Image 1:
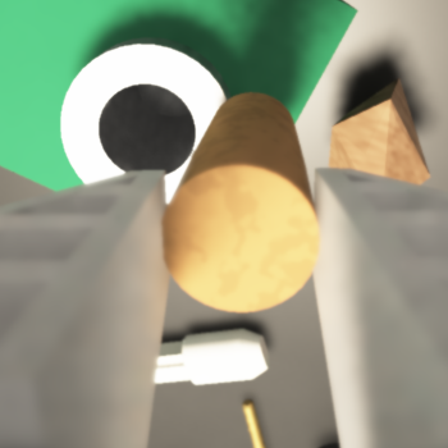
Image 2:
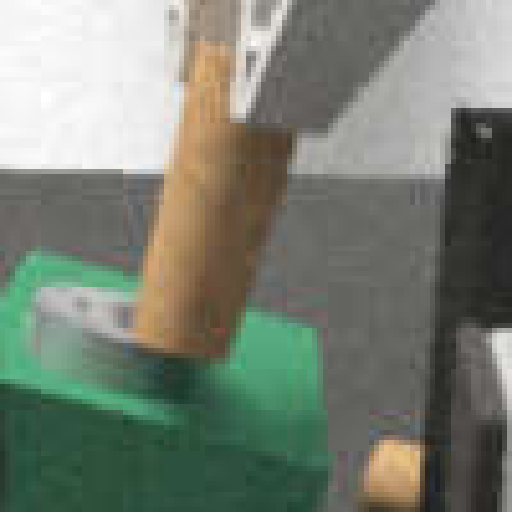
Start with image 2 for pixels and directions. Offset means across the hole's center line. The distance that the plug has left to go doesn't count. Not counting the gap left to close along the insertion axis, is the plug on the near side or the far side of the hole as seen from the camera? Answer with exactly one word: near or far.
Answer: near
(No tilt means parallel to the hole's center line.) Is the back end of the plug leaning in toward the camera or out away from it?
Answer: away
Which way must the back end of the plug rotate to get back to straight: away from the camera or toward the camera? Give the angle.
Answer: Toward the camera, 2°
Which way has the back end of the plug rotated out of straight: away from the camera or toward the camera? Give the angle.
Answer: Away from the camera, 2°
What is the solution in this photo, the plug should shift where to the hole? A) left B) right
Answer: A
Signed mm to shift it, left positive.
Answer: 8.6 mm
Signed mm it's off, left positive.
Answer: -8.6 mm
